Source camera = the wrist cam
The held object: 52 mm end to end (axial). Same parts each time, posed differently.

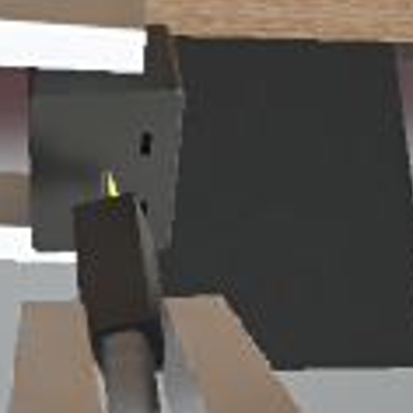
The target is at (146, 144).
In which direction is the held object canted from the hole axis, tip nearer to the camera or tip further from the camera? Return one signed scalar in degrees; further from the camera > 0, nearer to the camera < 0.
3

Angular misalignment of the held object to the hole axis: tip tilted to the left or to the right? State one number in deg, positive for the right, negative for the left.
0

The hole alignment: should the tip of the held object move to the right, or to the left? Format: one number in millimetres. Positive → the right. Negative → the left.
7
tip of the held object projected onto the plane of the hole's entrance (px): (107, 174)

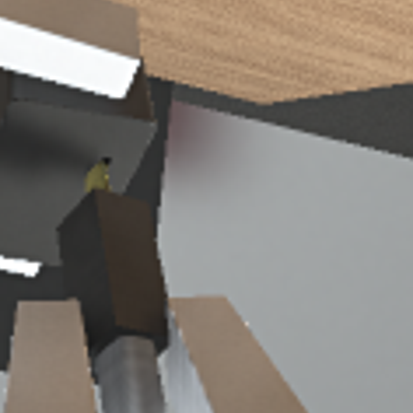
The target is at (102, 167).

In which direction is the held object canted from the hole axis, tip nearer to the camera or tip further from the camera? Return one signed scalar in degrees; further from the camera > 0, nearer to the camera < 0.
-2

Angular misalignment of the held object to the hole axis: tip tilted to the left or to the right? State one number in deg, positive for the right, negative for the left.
-2

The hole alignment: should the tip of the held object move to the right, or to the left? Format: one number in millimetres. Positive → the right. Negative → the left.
1
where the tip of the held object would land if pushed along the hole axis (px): (94, 166)

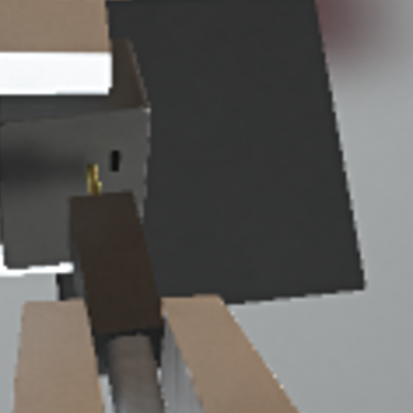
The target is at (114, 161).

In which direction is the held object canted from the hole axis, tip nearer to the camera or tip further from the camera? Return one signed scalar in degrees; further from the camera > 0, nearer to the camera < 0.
0

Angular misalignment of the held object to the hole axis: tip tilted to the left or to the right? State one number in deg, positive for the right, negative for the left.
0

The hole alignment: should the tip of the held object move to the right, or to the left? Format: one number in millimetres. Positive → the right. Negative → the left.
4
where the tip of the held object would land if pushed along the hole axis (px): (89, 168)

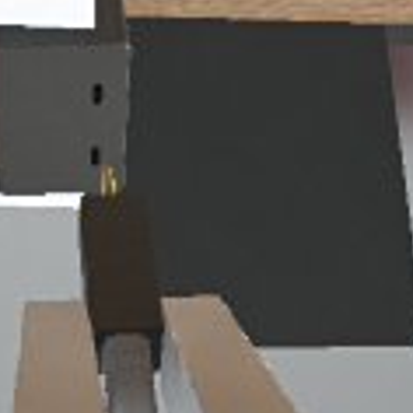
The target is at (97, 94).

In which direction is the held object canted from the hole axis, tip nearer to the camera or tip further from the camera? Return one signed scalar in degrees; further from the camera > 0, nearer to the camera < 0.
0

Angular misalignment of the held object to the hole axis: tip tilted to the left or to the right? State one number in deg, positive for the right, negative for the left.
0

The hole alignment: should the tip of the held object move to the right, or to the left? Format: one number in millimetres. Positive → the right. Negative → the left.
0
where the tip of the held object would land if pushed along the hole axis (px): (97, 94)

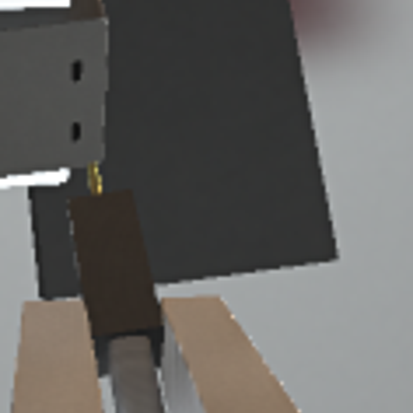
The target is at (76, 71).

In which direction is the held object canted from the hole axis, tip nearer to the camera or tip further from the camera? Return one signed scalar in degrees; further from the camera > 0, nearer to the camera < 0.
0

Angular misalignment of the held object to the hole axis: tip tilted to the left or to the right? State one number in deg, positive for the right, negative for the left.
2

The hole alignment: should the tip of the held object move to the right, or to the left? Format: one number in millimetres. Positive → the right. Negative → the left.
2
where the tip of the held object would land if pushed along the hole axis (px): (70, 82)

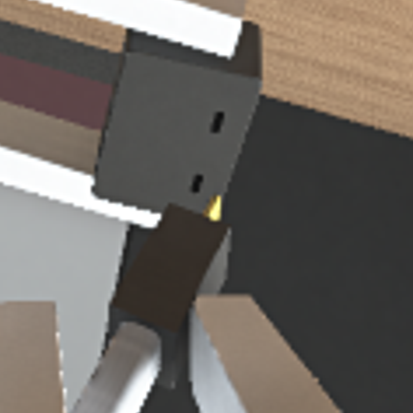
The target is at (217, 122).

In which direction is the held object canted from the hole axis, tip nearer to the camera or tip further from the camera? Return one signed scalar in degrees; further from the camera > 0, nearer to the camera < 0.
6

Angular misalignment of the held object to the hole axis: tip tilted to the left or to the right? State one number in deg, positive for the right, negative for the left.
18

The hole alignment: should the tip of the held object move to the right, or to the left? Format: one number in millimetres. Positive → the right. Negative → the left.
0
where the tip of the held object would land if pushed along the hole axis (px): (218, 116)

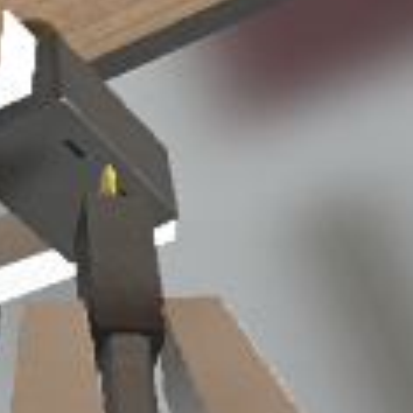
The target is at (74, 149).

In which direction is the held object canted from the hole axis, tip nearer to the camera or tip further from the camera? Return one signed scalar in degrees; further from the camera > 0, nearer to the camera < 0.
0

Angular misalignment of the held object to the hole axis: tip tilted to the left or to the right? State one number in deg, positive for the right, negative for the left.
0

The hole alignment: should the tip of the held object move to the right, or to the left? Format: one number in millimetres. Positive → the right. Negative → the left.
-5
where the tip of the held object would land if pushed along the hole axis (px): (101, 134)

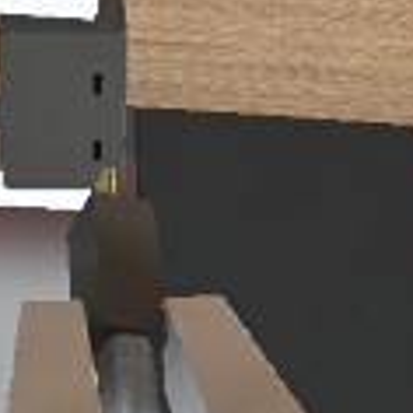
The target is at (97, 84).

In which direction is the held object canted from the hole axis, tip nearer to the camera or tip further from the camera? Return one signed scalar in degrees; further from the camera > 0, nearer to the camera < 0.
-7

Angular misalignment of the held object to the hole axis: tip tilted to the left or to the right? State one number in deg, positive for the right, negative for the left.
-3

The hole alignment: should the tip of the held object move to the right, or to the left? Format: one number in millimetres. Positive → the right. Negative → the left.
0
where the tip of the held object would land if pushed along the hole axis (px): (99, 71)
